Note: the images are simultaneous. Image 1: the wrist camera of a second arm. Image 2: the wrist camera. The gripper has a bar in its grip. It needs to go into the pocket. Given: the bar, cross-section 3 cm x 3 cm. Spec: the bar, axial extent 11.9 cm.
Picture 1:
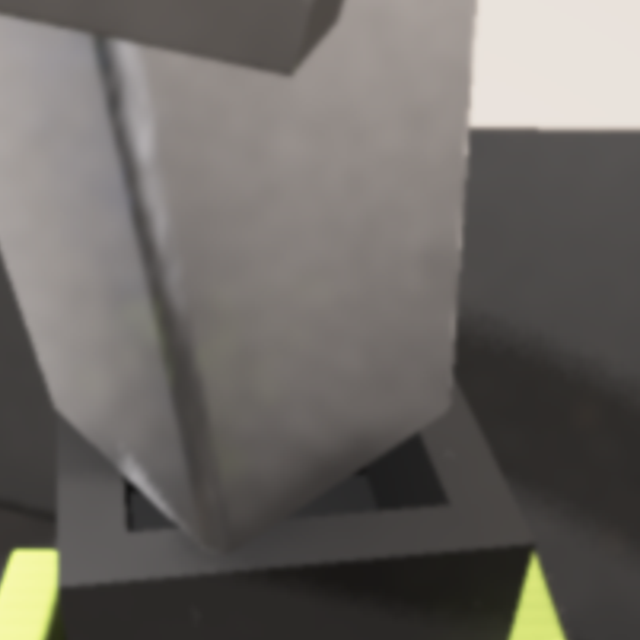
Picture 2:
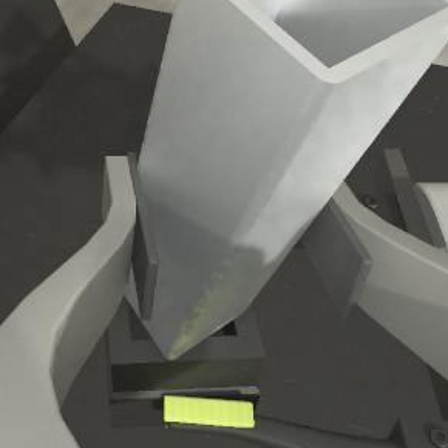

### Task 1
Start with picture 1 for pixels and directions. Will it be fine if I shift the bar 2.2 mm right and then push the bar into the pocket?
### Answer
No. Swing the bar's tail end 5.9 degrees right and 7.6 degrees farther from the camera, pivoting on its tip. Turn it 29.9 degrees clockwise, as seen from its tail end. Then make that move, and guide it straight in.

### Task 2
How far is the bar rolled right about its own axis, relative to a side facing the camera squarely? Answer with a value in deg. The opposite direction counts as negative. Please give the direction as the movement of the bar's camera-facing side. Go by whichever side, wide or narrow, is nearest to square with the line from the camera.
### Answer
32.3

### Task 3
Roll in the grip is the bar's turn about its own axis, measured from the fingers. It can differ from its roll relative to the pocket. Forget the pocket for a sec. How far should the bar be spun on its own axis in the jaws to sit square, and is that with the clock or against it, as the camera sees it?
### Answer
29.9 degrees with the clock

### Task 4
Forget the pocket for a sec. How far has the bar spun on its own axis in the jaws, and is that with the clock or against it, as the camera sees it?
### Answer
29.9 degrees against the clock
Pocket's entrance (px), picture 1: (268, 423)
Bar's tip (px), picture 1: (247, 401)
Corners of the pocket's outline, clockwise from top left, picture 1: (114, 355), (379, 338), (450, 505), (126, 532)
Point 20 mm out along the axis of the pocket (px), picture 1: (270, 240)
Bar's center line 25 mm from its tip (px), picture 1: (214, 169)
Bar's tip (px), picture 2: (178, 290)
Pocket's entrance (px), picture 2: (175, 288)
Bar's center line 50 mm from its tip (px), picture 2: (215, 209)
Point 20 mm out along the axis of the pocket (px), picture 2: (178, 253)
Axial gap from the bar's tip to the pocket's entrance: 3.1 mm
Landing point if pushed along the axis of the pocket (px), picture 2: (177, 295)
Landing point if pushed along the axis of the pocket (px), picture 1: (247, 426)
